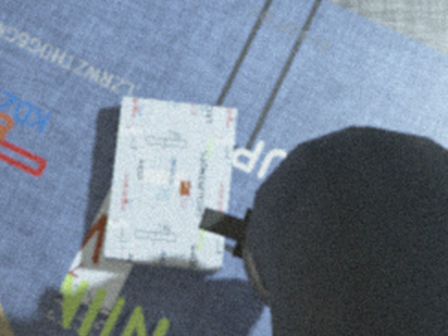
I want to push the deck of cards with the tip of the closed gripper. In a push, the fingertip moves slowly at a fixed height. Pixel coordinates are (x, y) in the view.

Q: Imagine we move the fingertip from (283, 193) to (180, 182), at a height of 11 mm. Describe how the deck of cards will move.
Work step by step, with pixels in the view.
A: In the view, it goes mostly left.
The center of mass is at (170, 184).
The push's line passes through the center of mass.
Pushing left, through the center of mass, slides it with almost no turn.
Answer: It slides along with almost no turn.
